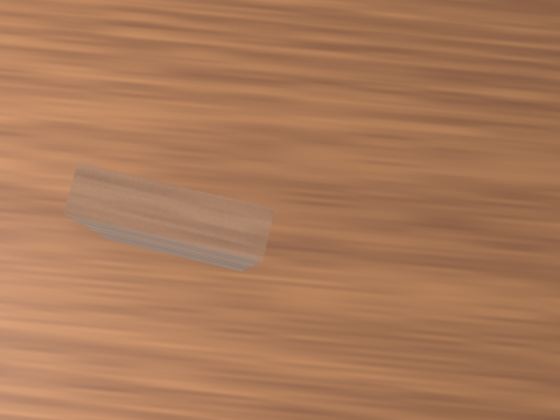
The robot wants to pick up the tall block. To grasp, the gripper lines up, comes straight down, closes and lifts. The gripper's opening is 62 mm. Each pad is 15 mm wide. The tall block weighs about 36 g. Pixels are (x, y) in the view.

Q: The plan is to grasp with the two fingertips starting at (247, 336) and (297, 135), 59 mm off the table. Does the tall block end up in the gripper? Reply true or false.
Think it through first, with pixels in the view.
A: Way in: clear.
The fingers overlap it by 16 mm from their tips.
Width at the pads: 14 mm
Once gripped, the pads press on it head-on.
Weight: about 36 g
Center of mass: (175, 227), 26 mm horizontally from the middle of where it's gripped
The pads can hold that.
Answer: true
